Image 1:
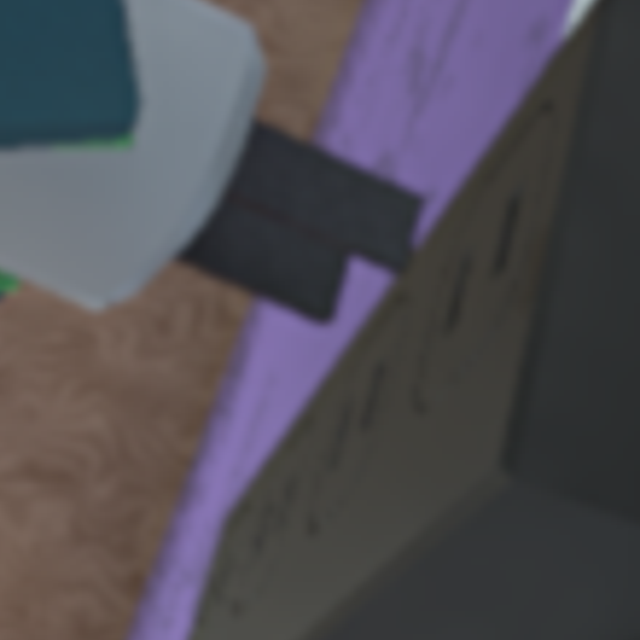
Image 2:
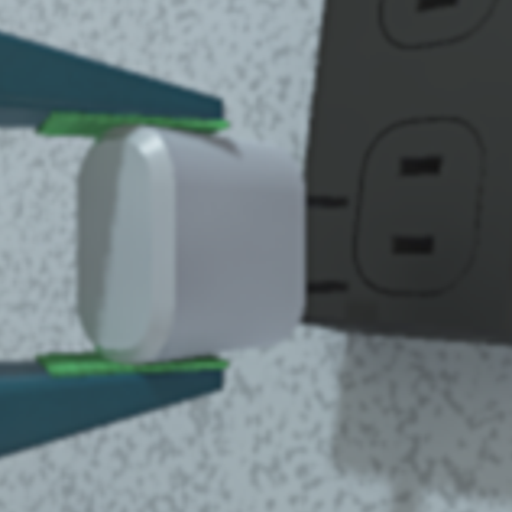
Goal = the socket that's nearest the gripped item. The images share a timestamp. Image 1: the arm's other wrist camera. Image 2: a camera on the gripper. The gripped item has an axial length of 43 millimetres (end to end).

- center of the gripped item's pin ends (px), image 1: (375, 265)
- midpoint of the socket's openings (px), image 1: (482, 261)
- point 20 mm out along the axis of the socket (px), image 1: (256, 179)
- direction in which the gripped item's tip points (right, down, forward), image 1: [0.89, 0.41, 0.19]
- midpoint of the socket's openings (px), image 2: (415, 205)
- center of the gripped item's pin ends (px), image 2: (333, 244)
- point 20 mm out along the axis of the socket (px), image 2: (341, 174)
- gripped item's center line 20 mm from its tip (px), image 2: (243, 244)
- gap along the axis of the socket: 9.7 mm
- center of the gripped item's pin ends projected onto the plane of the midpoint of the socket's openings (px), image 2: (369, 255)
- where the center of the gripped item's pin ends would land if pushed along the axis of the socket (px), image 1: (494, 309)
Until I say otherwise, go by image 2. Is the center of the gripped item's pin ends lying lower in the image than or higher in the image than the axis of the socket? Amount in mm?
10.1 mm lower
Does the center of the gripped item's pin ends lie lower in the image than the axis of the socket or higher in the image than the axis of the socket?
lower
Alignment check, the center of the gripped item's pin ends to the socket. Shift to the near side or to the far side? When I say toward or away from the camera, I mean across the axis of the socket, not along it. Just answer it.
near side
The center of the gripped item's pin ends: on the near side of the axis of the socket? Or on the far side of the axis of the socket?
far side
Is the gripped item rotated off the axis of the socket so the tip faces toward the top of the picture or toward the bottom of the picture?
up
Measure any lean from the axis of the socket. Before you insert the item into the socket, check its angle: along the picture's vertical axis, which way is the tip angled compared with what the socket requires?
Up
